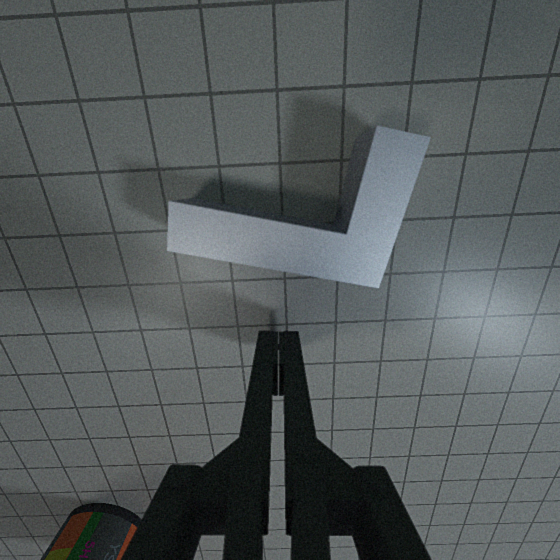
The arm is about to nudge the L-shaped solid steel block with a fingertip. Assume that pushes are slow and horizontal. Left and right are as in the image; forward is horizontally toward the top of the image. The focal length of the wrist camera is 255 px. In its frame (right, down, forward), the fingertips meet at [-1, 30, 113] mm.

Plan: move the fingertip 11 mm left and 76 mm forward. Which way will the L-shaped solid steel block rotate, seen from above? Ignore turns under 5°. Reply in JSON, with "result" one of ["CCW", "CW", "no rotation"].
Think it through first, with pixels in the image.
The push goes from [278, 346] to [246, 159].
In the image, it goes mostly up.
The center of mass is at [306, 225].
The push's line passes left of the center of mass.
Pushing up, left of the center of mass, turns it clockwise.
Answer: {"result": "CW"}
